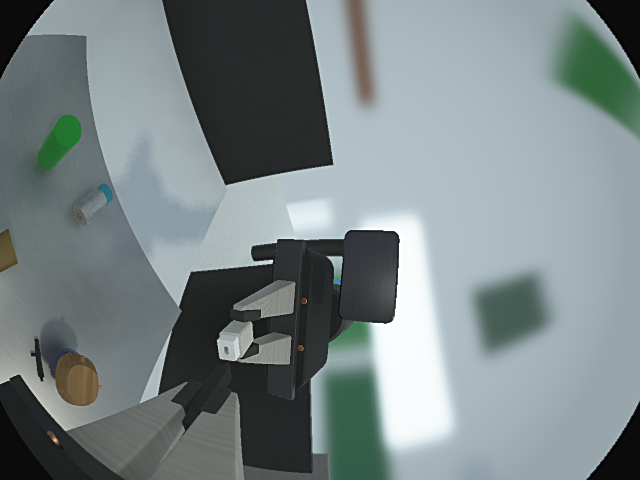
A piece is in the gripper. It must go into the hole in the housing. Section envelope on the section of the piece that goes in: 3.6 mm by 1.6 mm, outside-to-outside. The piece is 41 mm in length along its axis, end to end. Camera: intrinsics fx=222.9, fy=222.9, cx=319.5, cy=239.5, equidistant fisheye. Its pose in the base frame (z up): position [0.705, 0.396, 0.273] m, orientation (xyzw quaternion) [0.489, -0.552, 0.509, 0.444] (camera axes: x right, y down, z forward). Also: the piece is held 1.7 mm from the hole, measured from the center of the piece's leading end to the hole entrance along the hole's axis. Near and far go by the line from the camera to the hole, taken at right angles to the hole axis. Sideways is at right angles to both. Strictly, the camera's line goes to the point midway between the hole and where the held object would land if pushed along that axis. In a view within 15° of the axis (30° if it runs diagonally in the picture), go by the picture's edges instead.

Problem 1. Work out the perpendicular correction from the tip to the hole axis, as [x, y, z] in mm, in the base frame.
[7.0, 0.0, 0.4]
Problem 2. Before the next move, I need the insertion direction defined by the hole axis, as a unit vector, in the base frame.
[0.00, -1.00, -0.10]
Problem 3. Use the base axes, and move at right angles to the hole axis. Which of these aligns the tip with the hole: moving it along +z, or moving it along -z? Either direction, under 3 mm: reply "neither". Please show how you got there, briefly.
Move right ≈ -4.7 mm, along [-0.71, -0.07, 0.70]
Move farther from the camera ≈ -5.2 mm, along [-0.70, 0.07, -0.71]
z: -4.7 × 0.7 + -5.2 × -0.71 = 0.4 mm
Answer: neither
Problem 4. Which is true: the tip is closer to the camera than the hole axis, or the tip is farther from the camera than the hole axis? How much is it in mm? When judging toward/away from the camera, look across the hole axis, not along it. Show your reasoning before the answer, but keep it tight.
Tip at (228, 365), hole at (226, 350)
Gap along the axis ≈ 1.7 mm
Pushed straight in, it lands at (229, 364)
Its miss has a component of 8.8 px farther from the camera
Scale that way ≈ 1.69 px/mm
Offset = 8.8 / 1.69 = 5.2 mm
Answer: farther, 5.2 mm
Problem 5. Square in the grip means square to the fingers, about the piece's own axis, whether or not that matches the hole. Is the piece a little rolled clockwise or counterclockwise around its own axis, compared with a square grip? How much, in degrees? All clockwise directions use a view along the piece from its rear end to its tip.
Unclear from this view: probably between 19° clockwise and 18° counterclockwise. A closer look or another angle would help.
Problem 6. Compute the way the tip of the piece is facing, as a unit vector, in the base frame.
[0.00, -0.99, -0.14]
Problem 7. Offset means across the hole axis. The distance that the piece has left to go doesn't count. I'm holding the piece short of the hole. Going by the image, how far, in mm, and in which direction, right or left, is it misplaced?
4.7 mm, right
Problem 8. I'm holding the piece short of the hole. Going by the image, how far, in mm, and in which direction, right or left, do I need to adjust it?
4.7 mm, left
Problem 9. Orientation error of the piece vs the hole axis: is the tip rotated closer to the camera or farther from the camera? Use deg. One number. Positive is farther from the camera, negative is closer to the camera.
2
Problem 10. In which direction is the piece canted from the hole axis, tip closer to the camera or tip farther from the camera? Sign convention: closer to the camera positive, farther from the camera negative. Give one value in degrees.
-2
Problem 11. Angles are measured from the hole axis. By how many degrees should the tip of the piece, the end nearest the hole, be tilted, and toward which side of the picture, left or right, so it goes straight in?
2° to the right
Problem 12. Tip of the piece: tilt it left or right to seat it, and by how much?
Right by 2°
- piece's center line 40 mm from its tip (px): (189, 426)
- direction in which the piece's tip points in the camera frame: [-0.05, 0.02, 1.00]
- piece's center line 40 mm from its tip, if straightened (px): (184, 425)
